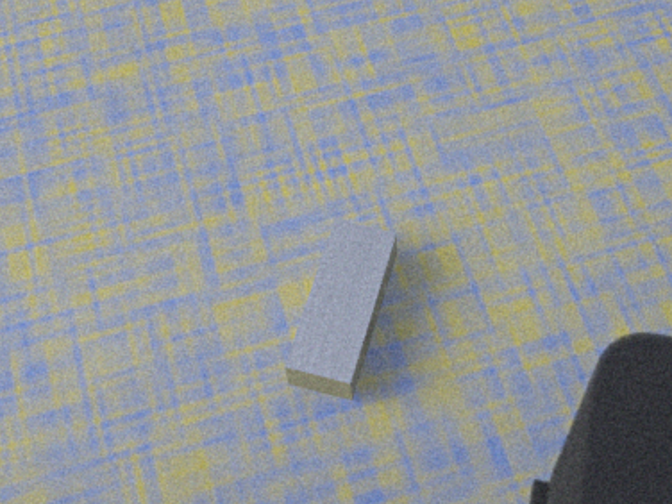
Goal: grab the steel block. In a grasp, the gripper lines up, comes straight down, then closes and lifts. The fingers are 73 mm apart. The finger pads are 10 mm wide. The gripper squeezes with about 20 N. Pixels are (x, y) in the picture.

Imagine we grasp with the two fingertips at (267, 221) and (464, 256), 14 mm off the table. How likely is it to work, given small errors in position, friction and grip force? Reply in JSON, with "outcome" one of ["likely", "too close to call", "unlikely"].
{"outcome": "too close to call"}
